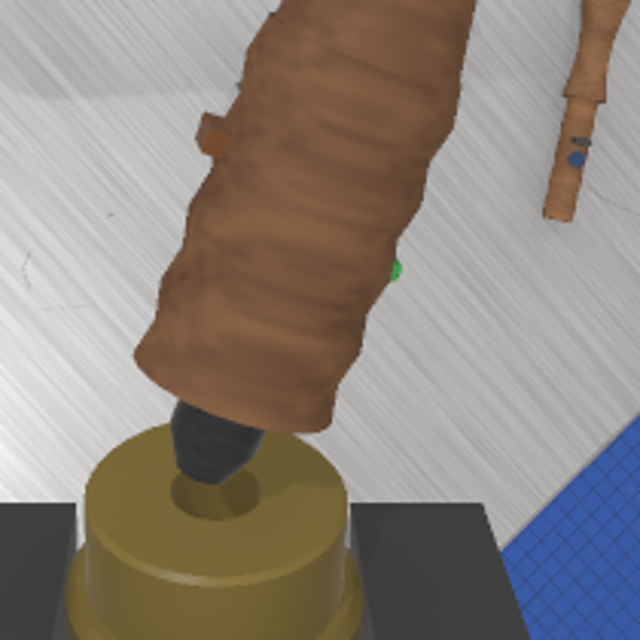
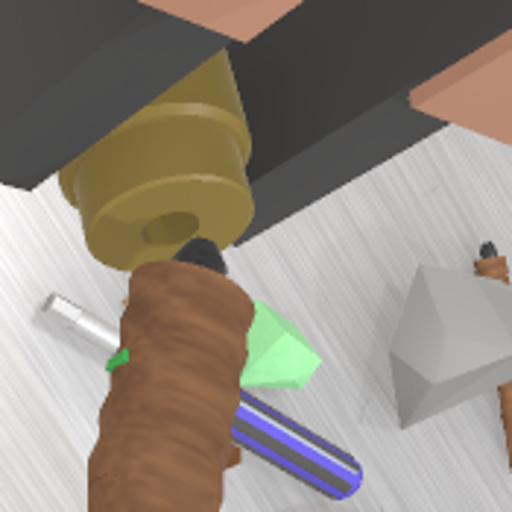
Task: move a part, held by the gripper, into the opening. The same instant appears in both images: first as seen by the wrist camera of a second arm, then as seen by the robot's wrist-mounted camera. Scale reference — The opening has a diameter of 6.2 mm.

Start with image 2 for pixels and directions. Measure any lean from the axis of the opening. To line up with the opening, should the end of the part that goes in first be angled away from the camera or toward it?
toward
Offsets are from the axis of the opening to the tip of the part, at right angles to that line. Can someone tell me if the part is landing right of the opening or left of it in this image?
It's landing right of it.
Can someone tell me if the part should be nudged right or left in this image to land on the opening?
It should be nudged left.
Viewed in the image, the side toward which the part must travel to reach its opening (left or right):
Left
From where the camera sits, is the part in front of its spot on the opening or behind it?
in front
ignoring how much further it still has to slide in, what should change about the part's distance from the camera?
make it farther
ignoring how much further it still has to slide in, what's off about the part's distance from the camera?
it's too close
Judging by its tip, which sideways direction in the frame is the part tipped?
Right
